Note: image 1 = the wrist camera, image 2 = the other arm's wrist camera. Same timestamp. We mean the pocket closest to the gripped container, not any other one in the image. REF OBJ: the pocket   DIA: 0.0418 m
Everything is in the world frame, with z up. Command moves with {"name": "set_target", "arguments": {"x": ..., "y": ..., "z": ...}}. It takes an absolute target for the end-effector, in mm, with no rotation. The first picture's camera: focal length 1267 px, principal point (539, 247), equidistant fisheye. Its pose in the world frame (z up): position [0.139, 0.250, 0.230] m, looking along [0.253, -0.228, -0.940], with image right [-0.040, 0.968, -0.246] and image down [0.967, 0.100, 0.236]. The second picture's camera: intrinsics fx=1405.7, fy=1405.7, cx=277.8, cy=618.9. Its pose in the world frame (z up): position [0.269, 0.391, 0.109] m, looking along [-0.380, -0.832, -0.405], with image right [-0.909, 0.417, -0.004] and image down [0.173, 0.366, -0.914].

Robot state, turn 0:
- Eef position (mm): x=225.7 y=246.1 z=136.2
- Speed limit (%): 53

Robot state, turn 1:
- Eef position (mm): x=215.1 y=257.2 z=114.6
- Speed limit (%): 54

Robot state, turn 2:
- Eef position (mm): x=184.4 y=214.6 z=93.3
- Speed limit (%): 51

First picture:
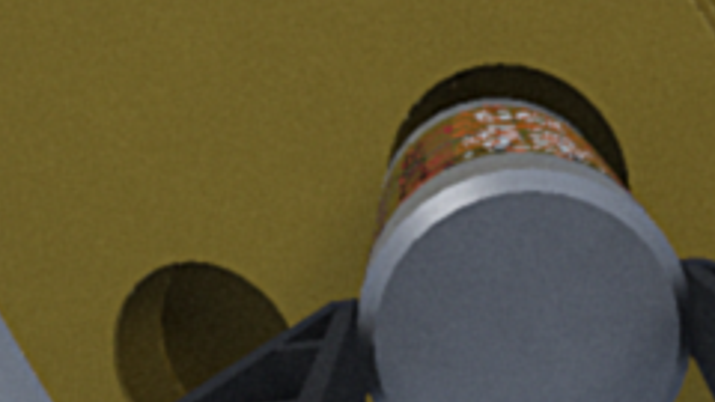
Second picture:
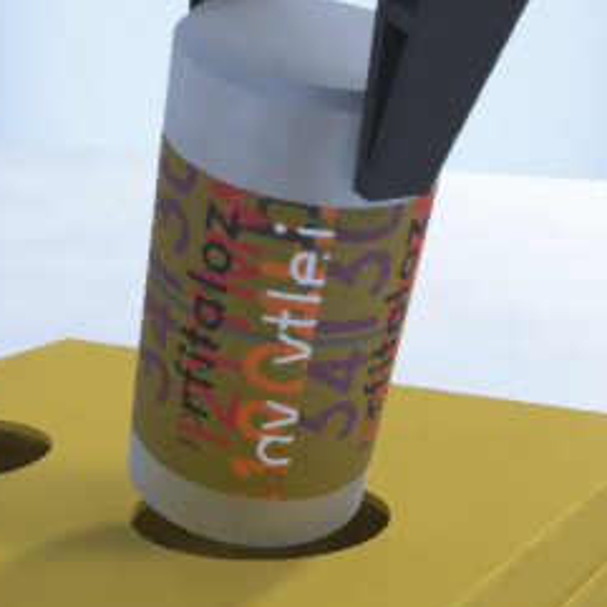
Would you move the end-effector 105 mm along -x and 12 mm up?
{"name": "set_target", "arguments": {"x": 79.4, "y": 214.6, "z": 105.3}}
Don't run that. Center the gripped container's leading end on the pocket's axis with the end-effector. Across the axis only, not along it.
{"name": "set_target", "arguments": {"x": 181.6, "y": 214.5, "z": 93.3}}
